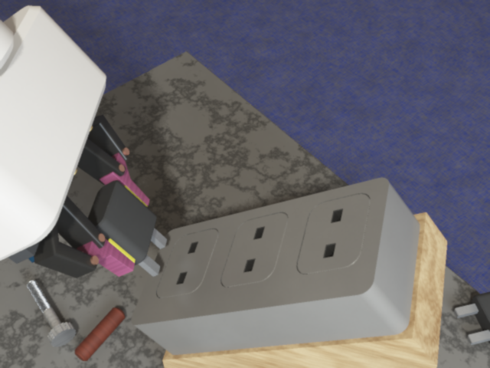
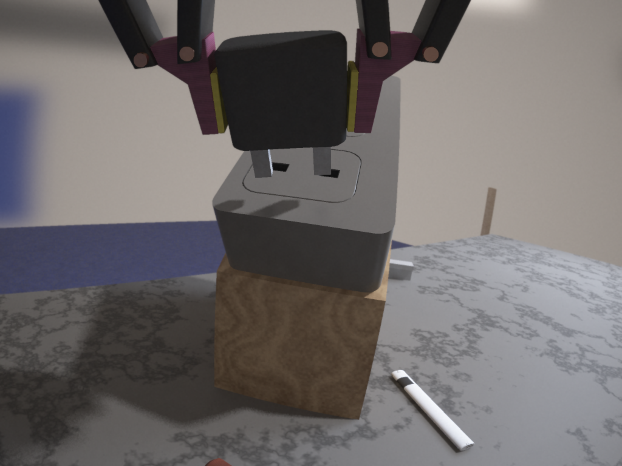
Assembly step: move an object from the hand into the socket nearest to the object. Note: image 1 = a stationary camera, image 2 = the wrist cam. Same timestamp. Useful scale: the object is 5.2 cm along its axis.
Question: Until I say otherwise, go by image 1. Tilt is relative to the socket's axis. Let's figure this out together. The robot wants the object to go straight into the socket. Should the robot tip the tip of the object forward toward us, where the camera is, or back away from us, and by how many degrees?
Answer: Back away from us, 3 degrees.

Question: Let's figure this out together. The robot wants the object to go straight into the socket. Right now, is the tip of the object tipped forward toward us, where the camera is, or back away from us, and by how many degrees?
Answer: Forward toward us, 3 degrees.

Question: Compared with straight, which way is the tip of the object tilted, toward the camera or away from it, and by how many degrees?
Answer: Toward the camera, 3°

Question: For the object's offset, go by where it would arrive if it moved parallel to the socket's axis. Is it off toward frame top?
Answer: No

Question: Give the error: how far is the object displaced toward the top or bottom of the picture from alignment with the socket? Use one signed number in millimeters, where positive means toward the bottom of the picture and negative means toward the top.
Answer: +8.4 mm

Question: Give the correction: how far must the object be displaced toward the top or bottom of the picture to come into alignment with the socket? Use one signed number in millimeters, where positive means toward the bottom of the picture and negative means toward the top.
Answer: -8.4 mm

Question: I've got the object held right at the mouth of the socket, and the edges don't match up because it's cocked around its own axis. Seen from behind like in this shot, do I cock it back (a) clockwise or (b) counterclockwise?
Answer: a

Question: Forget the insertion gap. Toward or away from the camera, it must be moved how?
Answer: Toward the camera
